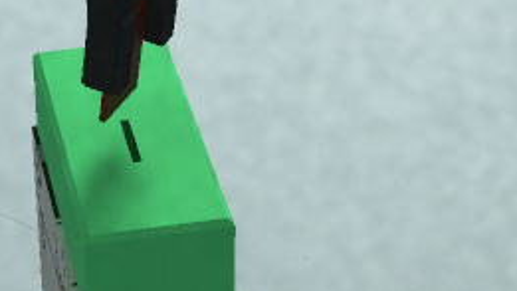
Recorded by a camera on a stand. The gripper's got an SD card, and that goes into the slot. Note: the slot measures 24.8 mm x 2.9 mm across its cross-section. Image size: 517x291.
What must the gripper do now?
Tilt the SD card's rear end 7 deg left, pivoting on its leading end. Turn it 35 deg counterclockwise, as seen from its rear end. Move the SD card 4 mm right and 3 mm closer to the camera. Then slide it straight in.
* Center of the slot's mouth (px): (130, 140)
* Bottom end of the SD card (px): (118, 104)
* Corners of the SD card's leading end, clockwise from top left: (131, 85), (137, 87), (104, 123), (98, 121)
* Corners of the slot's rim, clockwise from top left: (119, 120), (128, 119), (142, 161), (133, 162)
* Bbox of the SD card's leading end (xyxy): [98, 85, 137, 123]
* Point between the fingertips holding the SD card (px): (128, 58)
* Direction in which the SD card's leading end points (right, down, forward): [-0.09, 0.79, 0.61]
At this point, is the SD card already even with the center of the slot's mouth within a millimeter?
No
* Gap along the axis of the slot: 12 mm
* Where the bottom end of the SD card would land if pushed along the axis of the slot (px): (119, 135)
